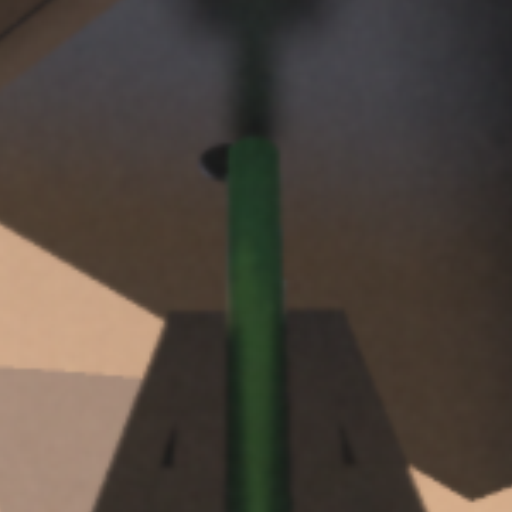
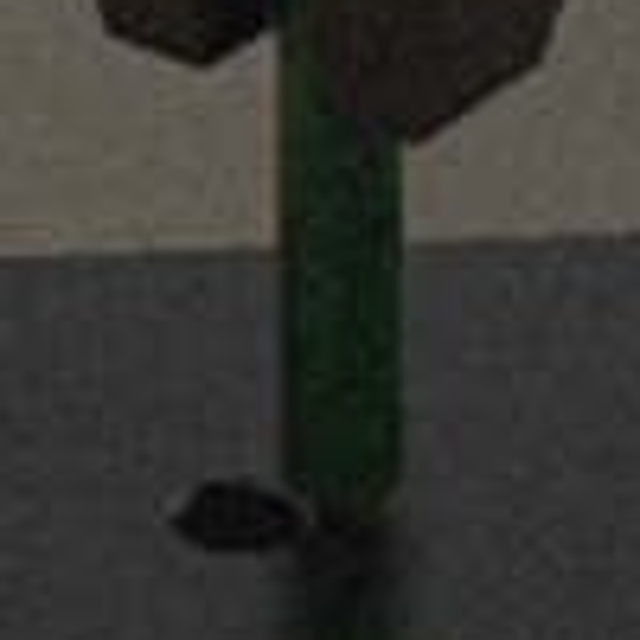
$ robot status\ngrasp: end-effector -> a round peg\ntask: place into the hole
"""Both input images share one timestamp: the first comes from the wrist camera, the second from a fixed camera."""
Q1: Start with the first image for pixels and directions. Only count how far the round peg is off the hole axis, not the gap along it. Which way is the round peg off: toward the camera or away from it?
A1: Toward the camera, 2.8 mm.
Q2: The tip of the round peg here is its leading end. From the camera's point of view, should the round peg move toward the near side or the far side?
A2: Toward the far side.
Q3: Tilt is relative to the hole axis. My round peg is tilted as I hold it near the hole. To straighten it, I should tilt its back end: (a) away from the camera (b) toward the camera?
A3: b
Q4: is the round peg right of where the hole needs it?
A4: yes
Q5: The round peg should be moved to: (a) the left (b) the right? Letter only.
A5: a
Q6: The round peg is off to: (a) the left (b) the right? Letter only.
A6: b
